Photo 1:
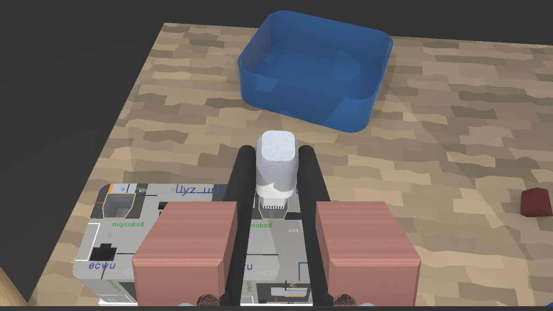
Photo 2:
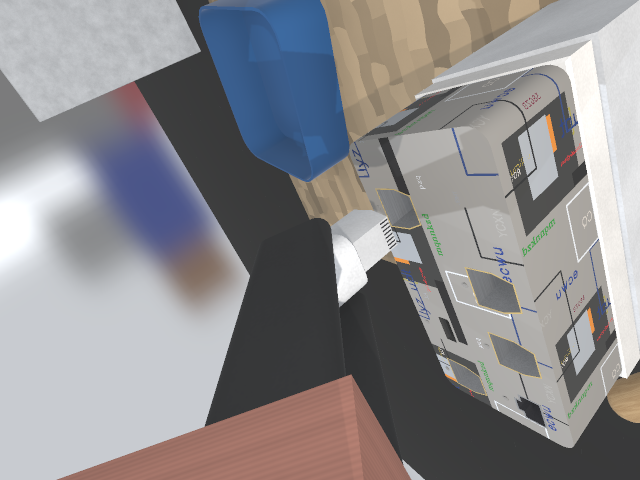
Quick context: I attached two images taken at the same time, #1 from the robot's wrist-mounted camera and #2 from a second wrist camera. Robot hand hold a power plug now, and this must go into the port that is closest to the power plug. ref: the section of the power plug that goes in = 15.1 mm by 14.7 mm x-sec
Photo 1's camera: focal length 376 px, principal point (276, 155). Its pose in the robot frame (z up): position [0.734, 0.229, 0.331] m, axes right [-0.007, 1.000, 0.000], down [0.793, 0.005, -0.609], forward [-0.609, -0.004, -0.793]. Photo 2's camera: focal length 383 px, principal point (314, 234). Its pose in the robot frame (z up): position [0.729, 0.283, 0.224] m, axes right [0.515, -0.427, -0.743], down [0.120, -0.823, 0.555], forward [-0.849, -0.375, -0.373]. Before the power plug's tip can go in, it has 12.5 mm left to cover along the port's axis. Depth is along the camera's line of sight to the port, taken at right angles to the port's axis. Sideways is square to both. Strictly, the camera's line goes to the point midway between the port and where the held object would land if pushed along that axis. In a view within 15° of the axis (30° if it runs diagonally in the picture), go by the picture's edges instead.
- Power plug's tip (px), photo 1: (273, 196)
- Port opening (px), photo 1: (273, 206)
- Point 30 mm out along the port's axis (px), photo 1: (273, 175)
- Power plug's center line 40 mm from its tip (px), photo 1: (277, 155)
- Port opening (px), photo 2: (398, 209)
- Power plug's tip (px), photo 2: (376, 229)
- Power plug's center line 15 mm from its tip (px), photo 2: (346, 253)
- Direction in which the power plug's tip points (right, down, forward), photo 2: [0.72, -0.52, 0.46]
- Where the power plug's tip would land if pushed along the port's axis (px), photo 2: (401, 209)
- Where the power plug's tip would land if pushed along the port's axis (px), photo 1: (273, 208)
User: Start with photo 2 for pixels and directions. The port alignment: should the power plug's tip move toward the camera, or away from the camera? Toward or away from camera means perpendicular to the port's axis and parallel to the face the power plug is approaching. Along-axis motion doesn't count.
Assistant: Away
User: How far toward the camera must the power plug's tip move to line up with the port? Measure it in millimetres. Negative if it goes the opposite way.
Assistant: -1.0
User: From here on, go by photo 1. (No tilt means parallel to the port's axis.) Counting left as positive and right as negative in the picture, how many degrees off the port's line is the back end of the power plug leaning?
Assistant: -2.9°
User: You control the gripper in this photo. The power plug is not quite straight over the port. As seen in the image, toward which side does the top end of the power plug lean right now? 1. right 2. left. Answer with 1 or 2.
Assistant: 1
